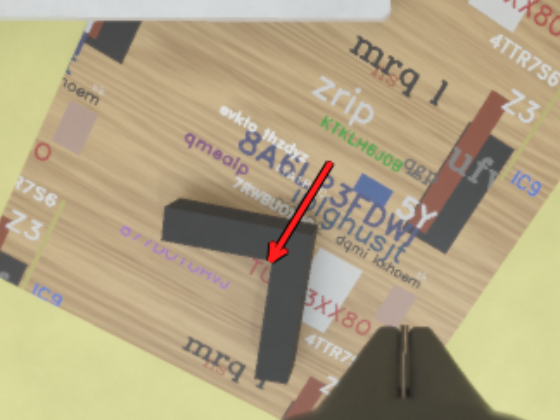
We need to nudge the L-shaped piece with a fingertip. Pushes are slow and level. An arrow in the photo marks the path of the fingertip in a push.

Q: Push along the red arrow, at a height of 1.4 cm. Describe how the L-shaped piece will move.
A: It slides along with almost no turn.
